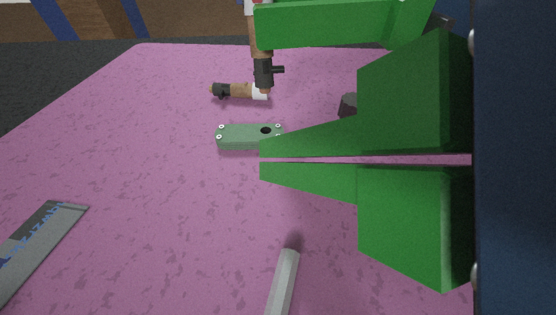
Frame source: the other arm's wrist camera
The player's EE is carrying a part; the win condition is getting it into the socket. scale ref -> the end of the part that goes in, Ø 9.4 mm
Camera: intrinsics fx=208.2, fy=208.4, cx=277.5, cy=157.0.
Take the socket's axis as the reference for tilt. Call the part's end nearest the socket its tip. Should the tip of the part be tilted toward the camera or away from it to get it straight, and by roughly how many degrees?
Away from the camera, 12°

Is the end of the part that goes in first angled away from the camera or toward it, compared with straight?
toward

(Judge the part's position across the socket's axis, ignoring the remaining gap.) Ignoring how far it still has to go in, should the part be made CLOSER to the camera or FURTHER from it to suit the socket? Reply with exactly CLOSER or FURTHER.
CLOSER
